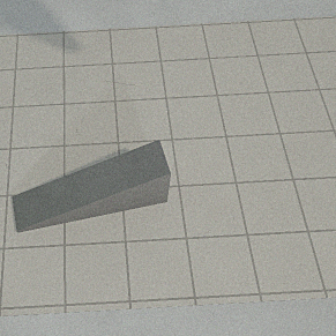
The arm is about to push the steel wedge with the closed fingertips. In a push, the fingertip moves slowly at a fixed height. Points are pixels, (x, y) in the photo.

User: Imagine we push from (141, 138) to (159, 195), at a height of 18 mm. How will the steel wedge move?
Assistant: It slides, and turns clockwise by about 35° (seen from above).
